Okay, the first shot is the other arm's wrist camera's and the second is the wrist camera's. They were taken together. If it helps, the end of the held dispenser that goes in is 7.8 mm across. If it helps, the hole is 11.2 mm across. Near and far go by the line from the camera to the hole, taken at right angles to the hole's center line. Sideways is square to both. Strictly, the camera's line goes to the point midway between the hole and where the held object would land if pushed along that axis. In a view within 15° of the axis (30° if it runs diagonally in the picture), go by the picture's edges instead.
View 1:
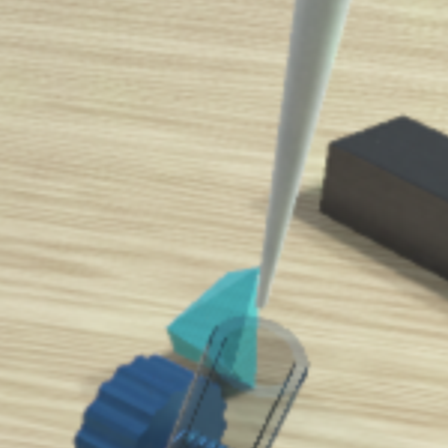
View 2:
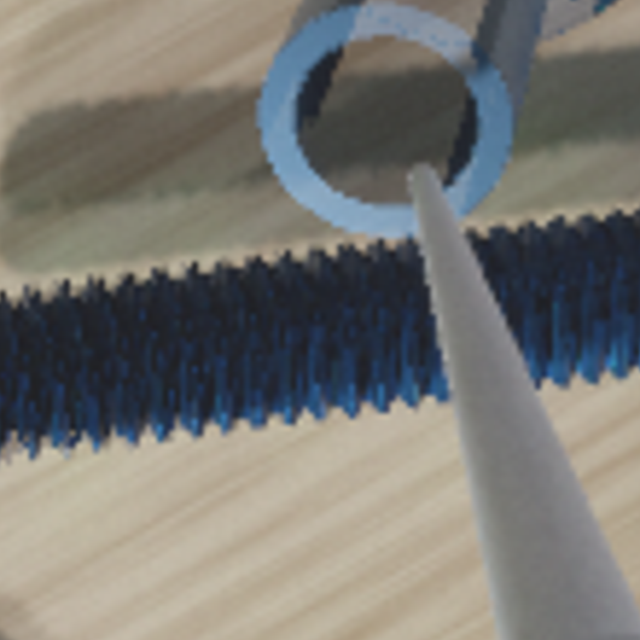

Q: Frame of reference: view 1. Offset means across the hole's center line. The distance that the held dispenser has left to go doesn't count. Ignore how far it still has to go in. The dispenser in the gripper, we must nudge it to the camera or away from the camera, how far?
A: To the camera, 1.5 mm.
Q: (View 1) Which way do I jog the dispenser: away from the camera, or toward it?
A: toward
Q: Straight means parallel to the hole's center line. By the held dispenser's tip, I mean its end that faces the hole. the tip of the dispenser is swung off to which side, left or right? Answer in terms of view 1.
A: right
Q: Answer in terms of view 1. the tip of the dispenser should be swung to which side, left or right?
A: left
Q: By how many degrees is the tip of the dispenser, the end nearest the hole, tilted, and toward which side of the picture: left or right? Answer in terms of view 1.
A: 11° to the right
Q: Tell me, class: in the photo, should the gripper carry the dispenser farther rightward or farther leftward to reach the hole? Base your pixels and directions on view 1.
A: It should carry it farther rightward.
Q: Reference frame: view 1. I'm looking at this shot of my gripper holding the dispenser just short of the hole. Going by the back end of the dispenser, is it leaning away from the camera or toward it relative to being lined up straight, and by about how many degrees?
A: Away from the camera, 15°
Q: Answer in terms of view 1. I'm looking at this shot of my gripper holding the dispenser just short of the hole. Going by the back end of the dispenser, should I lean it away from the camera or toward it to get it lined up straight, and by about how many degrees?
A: Toward the camera, 15°
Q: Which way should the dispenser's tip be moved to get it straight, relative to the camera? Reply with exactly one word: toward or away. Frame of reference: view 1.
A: away
